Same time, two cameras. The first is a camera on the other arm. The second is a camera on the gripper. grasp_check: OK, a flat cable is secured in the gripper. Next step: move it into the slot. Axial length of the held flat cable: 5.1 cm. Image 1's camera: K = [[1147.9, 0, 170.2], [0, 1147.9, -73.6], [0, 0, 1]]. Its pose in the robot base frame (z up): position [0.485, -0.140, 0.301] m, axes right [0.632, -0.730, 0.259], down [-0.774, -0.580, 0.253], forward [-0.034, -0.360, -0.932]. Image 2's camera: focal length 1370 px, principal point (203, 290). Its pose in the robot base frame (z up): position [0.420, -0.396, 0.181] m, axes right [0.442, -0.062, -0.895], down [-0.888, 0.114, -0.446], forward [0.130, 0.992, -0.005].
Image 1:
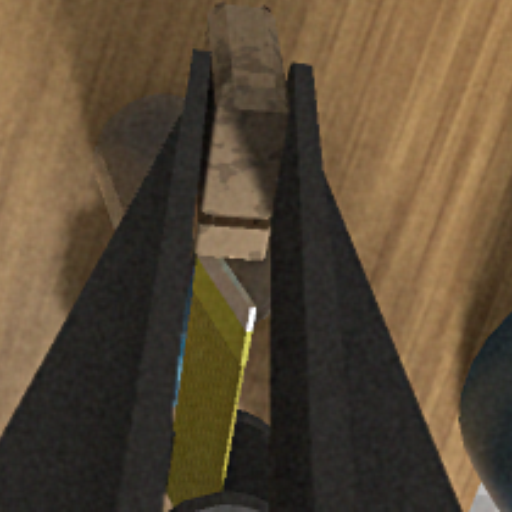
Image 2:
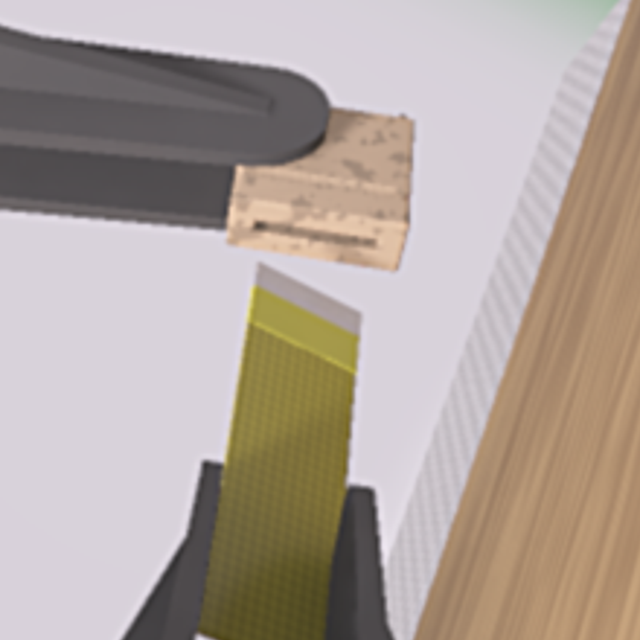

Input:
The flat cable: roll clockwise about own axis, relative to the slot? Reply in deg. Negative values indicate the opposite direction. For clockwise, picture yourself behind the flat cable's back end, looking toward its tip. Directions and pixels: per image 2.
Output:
24
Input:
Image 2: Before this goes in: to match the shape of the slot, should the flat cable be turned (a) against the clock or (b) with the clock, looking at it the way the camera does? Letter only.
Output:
a
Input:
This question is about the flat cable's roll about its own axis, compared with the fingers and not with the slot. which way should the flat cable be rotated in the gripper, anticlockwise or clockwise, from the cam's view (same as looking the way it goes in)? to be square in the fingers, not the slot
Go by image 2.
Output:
anticlockwise
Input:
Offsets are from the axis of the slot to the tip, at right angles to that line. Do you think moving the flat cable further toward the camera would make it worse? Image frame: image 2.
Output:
Yes
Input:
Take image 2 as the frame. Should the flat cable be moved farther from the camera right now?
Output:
Yes
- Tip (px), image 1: (227, 269)
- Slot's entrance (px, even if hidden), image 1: (224, 200)
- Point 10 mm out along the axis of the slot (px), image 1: (215, 259)
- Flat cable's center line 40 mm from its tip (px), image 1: (193, 475)
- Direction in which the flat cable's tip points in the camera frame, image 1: [0.11, -0.90, -0.42]
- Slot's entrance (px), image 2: (315, 236)
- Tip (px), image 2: (309, 289)
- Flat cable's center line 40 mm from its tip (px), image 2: (276, 562)
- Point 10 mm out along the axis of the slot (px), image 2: (309, 291)
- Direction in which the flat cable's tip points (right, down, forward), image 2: [0.14, -0.71, 0.69]
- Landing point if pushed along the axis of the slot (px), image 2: (316, 226)
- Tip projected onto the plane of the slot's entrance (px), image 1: (238, 201)
